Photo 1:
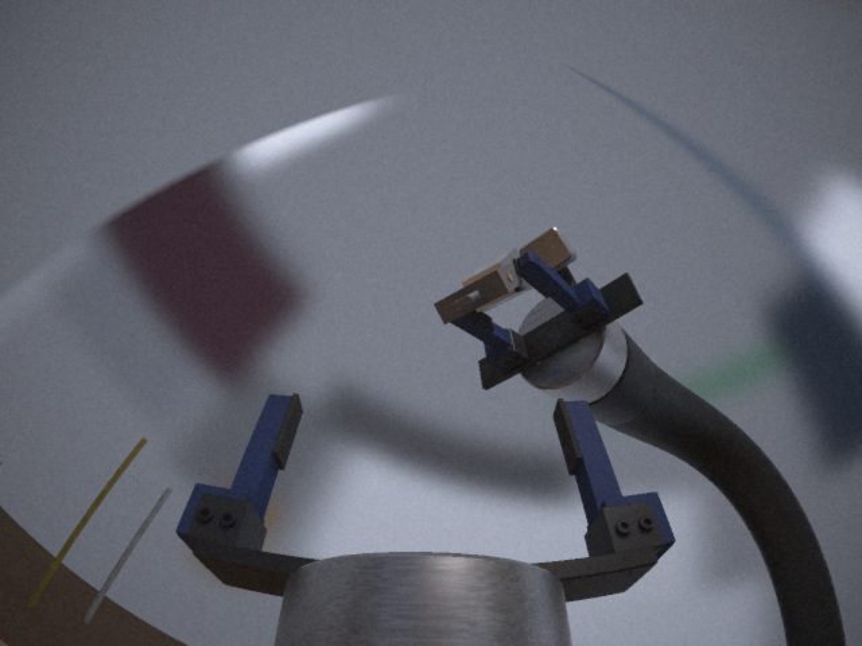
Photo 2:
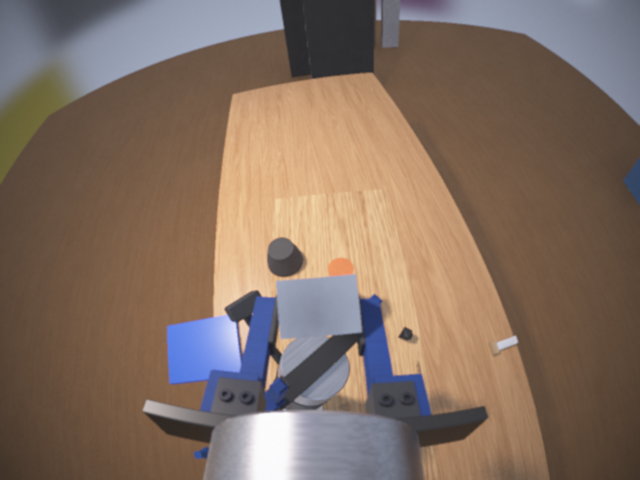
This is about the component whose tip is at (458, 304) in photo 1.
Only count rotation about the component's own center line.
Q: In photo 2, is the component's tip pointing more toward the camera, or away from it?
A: away

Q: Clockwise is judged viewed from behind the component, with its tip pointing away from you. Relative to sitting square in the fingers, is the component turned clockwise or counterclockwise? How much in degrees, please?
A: counterclockwise, 6°
